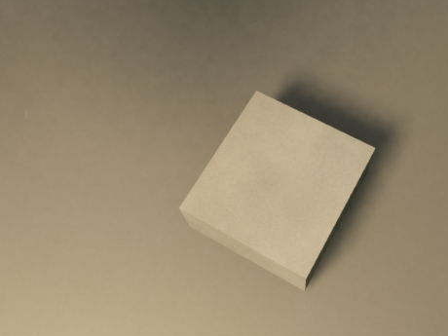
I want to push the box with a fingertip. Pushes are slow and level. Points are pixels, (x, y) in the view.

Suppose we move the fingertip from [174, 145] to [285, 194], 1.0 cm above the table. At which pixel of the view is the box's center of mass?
[280, 188]

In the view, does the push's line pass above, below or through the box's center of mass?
Through it

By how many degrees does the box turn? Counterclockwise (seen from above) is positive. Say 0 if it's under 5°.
0
